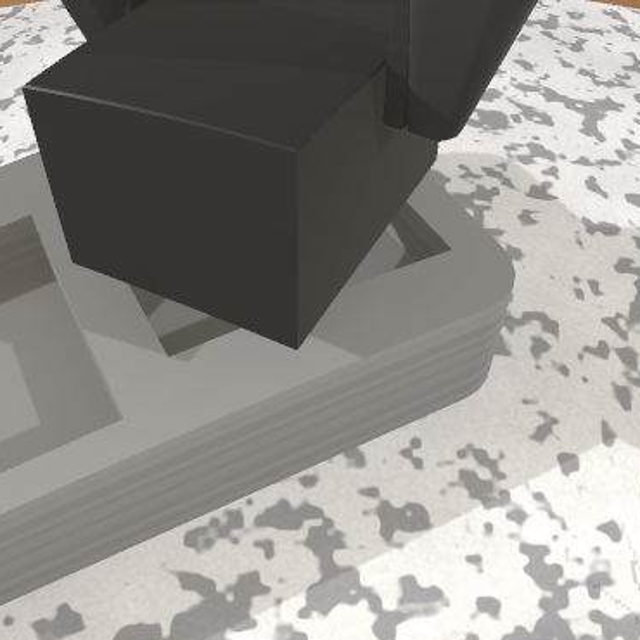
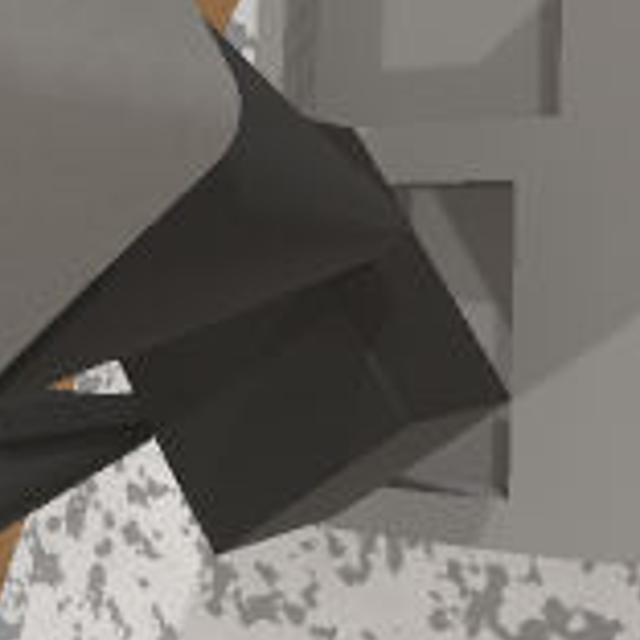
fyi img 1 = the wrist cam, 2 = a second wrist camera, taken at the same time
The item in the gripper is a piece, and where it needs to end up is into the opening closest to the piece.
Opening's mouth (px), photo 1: (264, 226)
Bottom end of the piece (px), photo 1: (265, 203)
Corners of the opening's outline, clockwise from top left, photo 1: (91, 215), (336, 133), (452, 249), (168, 357)
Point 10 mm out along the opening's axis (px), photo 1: (260, 171)
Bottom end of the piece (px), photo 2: (344, 325)
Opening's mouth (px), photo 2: (404, 337)
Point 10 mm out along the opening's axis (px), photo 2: (366, 339)
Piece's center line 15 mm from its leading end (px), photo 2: (277, 330)
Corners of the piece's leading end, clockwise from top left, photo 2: (202, 262), (356, 129), (513, 399), (336, 516)
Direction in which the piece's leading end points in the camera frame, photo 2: [0.41, -0.01, 0.91]
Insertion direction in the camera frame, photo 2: [0.41, 0.01, 0.91]
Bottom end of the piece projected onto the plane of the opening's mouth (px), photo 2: (376, 324)
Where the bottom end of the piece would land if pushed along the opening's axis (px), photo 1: (268, 249)
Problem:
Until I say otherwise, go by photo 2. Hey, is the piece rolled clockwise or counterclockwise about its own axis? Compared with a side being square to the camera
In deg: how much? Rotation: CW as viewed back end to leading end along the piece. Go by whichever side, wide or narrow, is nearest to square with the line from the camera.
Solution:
29° counterclockwise
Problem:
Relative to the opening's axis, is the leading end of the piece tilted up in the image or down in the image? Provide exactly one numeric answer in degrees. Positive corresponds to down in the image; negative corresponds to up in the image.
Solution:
-1
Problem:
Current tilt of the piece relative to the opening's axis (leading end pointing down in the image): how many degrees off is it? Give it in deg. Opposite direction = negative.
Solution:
-1
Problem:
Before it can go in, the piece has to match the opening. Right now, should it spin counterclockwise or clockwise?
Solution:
clockwise
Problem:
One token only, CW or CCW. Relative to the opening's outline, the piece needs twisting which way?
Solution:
CW
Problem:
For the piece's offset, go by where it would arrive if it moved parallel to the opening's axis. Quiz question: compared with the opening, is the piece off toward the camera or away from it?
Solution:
Away from it
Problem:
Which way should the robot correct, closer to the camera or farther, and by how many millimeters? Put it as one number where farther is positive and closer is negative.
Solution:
-4.5 mm
